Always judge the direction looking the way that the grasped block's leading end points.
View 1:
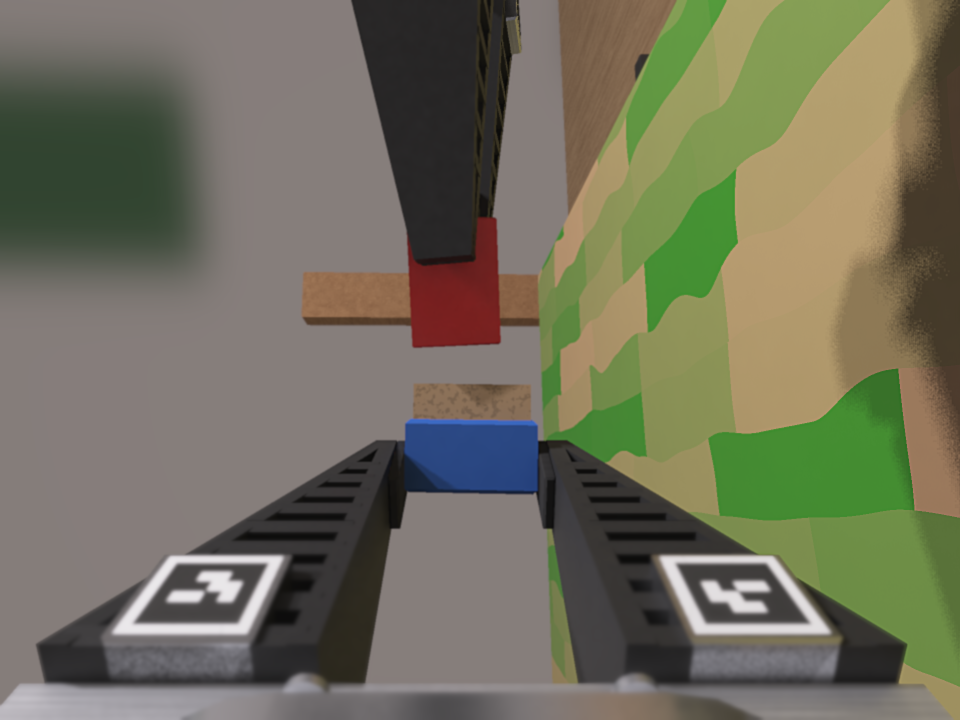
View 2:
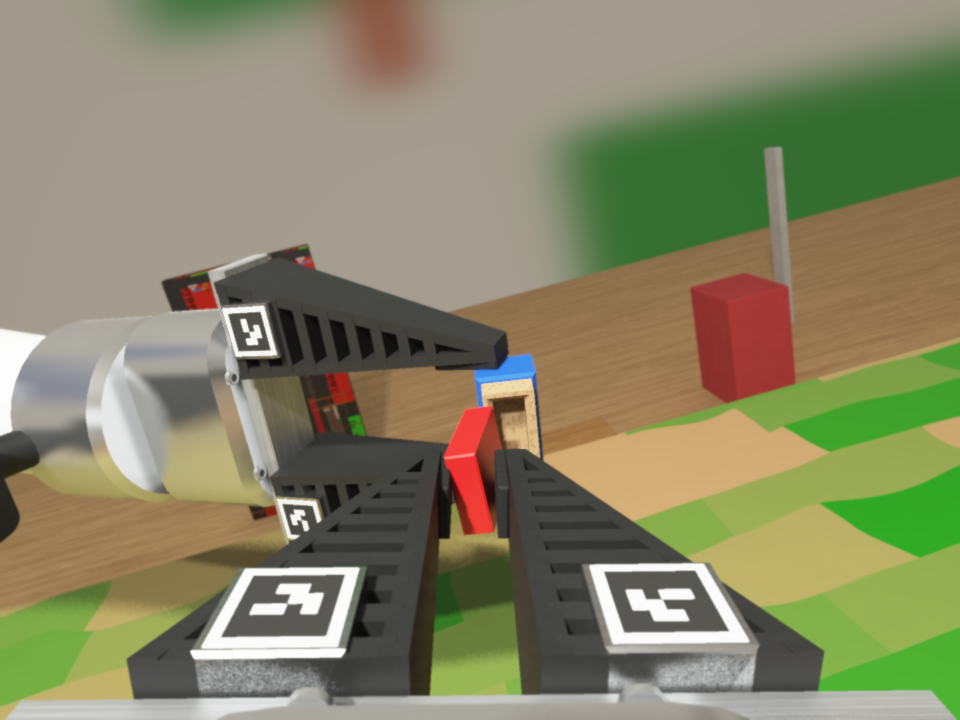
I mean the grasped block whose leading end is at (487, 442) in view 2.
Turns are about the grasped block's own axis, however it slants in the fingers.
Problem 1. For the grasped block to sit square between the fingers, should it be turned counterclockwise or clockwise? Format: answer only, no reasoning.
clockwise
